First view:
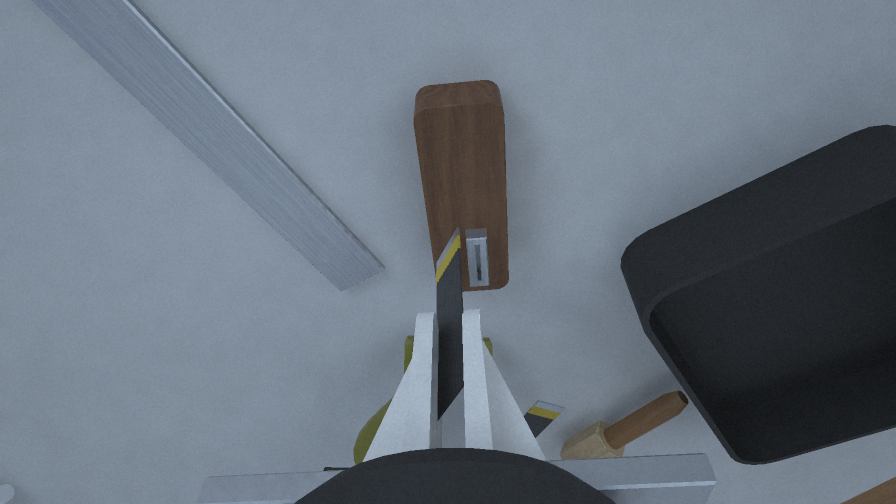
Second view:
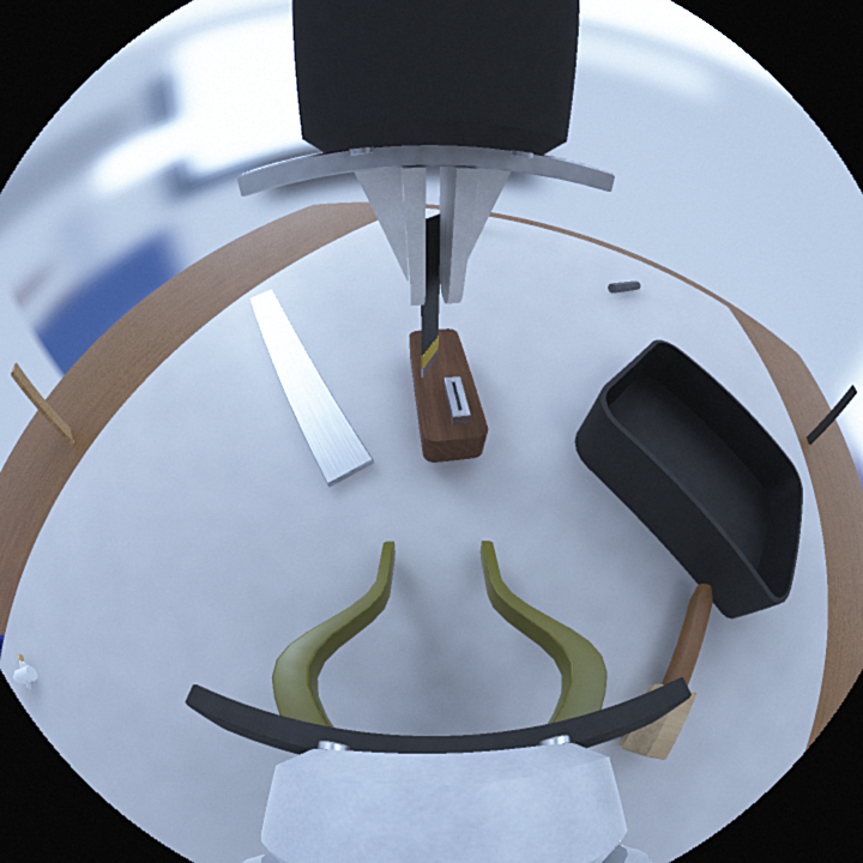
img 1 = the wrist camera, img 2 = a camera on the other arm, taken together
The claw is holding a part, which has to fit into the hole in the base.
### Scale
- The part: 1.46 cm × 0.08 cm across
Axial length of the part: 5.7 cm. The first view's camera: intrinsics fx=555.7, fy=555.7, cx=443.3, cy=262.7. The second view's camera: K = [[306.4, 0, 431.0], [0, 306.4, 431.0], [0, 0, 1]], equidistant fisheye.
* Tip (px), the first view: (447, 246)
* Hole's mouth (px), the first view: (478, 263)
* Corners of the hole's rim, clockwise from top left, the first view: (475, 245), (478, 245), (481, 280), (477, 281)
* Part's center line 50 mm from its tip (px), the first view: (450, 376)
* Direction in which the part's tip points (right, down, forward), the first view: [-0.01, -0.61, 0.79]
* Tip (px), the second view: (429, 366)
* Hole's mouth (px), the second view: (456, 394)
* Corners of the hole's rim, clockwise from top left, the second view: (451, 381), (454, 381), (462, 409), (459, 409)
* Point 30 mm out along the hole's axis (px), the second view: (463, 328)
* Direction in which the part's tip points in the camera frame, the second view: [-0.01, 0.64, 0.77]
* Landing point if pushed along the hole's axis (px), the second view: (429, 375)
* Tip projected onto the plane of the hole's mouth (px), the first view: (447, 236)

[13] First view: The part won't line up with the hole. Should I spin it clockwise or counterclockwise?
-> Spin it 30.6° counterclockwise.

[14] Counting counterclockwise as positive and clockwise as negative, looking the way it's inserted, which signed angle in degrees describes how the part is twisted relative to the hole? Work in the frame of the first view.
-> -30.6°

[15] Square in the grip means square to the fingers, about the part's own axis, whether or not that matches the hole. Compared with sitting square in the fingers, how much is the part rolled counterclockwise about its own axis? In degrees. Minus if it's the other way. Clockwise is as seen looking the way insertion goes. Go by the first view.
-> -30.6

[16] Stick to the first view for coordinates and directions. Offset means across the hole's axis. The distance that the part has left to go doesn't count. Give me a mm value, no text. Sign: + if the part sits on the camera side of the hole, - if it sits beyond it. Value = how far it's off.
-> 11.7

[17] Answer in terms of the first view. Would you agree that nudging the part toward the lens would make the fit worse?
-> Yes

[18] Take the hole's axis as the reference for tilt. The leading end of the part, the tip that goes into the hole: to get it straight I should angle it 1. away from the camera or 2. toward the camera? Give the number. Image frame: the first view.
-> 2

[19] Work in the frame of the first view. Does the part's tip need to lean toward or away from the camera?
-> It needs to lean toward the camera.

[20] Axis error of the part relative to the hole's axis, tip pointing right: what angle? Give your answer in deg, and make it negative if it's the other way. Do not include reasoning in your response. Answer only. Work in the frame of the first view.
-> -0.5

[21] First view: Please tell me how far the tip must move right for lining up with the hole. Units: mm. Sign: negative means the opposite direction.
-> +9.2

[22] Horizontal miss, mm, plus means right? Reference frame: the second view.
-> -10.8 mm
